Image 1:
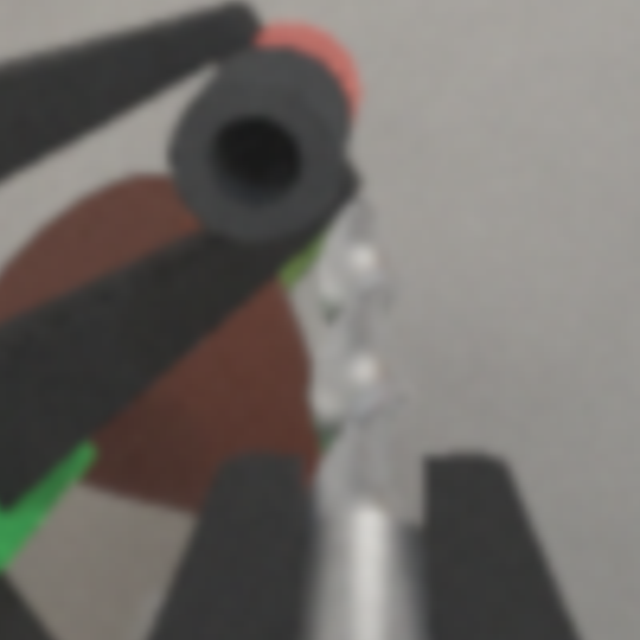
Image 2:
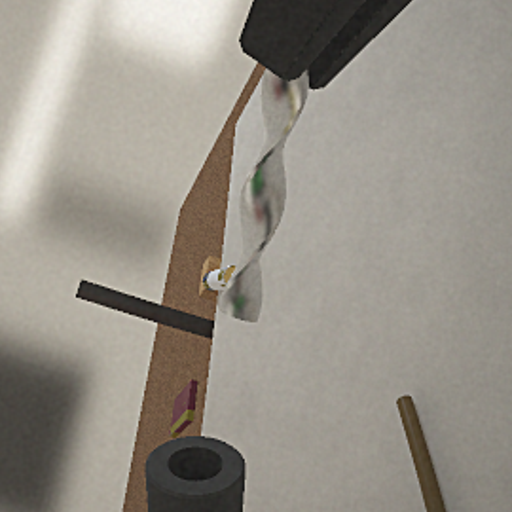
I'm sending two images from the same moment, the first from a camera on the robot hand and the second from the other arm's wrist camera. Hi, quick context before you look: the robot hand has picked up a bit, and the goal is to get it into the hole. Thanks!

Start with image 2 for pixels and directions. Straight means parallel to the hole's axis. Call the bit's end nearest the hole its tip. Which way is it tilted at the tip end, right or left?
left

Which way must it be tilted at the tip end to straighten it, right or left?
right

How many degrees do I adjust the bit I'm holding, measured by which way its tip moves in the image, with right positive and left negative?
10°

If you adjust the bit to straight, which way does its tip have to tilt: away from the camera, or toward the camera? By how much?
Toward the camera, 3 degrees

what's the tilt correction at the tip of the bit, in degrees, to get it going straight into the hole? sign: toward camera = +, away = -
+3°

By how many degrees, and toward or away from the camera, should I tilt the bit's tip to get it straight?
3 degrees, toward the camera.

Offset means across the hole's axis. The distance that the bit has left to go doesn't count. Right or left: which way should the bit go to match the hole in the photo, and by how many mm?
Left, 5 mm

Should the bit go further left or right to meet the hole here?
left

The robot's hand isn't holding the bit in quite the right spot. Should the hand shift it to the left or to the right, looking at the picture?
It should shift it to the left.

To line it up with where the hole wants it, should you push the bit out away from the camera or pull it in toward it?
Pull in

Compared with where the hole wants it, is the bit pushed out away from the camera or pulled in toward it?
Pushed out
